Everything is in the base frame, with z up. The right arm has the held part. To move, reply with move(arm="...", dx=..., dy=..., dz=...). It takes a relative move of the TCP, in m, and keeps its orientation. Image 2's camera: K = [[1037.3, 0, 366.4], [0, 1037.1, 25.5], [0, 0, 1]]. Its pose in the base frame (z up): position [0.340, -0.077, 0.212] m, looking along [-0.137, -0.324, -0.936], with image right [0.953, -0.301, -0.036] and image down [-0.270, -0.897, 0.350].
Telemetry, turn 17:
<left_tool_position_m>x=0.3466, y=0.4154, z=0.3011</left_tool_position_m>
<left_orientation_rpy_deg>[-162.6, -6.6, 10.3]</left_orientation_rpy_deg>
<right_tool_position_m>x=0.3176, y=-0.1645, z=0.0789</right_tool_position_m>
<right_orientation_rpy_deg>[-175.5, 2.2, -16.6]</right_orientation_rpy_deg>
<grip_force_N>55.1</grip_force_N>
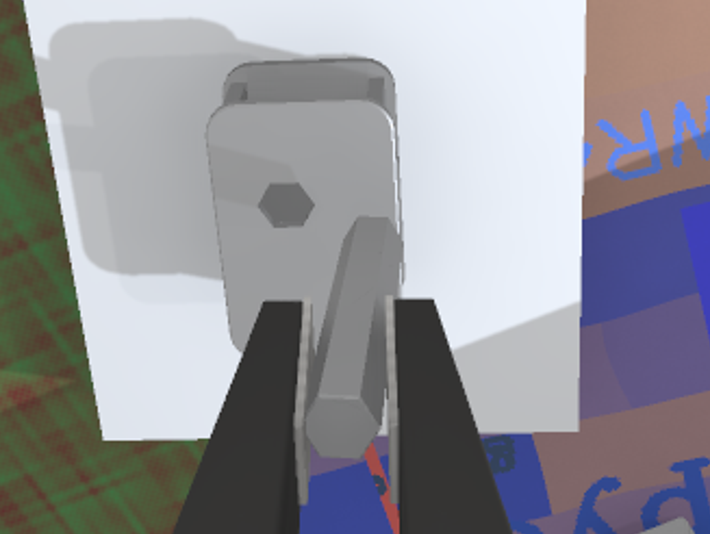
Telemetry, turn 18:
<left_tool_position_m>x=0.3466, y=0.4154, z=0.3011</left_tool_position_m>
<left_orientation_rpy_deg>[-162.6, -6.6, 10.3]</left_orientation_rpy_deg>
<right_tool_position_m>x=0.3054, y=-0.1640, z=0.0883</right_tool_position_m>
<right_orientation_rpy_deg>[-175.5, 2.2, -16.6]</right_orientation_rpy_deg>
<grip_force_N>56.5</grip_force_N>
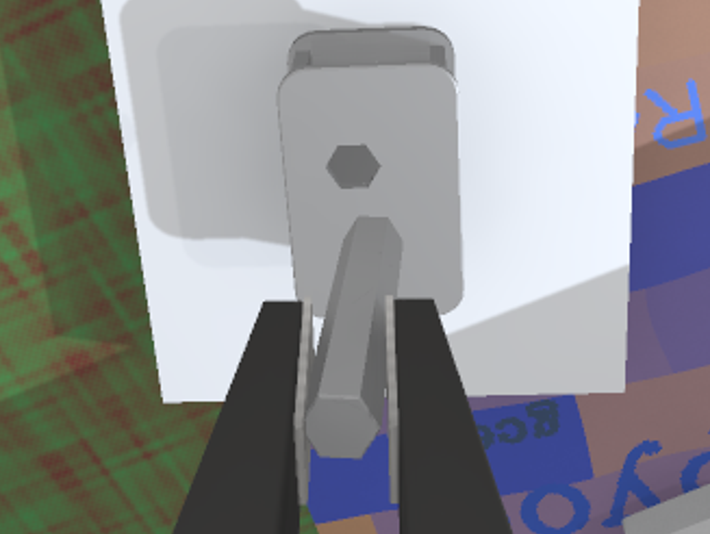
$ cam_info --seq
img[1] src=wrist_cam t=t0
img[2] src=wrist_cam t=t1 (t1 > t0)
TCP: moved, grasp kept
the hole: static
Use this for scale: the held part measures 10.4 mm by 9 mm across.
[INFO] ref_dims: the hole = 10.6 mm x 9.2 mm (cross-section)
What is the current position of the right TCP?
x=0.3054, y=-0.1640, z=0.0883
